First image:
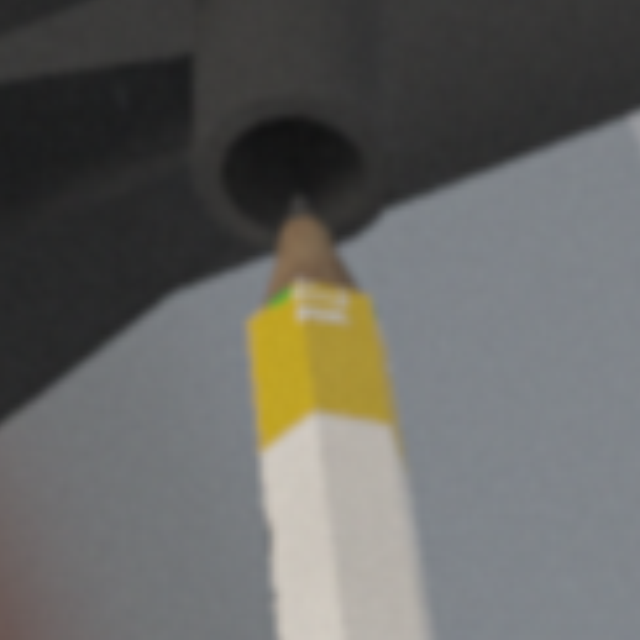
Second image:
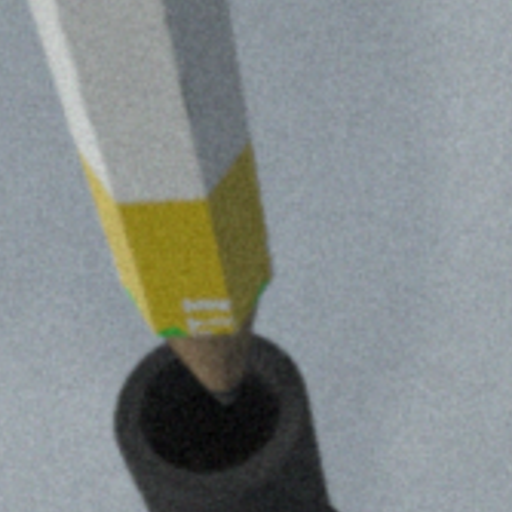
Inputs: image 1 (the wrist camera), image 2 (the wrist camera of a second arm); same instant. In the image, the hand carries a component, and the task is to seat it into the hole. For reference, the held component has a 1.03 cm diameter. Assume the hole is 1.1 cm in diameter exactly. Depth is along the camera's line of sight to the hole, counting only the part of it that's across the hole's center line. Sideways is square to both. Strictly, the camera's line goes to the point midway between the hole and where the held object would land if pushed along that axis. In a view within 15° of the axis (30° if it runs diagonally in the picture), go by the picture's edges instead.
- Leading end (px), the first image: (300, 202)
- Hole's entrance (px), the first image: (295, 176)
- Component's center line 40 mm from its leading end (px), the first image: (348, 571)
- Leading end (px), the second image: (228, 399)
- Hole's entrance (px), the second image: (210, 408)
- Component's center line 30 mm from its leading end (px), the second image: (163, 139)
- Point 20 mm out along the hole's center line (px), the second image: (163, 268)
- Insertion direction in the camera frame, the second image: [-0.01, 0.52, 0.85]
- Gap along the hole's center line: 1.3 mm
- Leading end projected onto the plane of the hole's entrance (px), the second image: (230, 407)
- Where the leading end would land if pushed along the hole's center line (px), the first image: (300, 192)

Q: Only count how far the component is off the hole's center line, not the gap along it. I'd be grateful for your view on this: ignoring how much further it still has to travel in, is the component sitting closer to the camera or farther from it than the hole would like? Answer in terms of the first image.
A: farther

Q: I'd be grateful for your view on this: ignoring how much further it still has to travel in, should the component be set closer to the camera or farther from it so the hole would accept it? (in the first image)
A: closer

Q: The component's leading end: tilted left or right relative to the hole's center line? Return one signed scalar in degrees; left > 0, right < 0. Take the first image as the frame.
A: 3

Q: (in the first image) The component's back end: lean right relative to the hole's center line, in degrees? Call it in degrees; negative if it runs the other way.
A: 3

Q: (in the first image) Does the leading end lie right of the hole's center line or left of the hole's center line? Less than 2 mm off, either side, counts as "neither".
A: neither

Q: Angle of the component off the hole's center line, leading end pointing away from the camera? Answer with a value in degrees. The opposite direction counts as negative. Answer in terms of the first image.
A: 0

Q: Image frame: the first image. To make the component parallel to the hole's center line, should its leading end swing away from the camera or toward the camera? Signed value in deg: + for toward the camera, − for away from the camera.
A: 0

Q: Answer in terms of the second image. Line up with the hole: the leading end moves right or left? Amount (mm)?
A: Left, 1.5 mm

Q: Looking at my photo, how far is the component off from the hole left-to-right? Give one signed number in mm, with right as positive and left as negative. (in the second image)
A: +1.5 mm
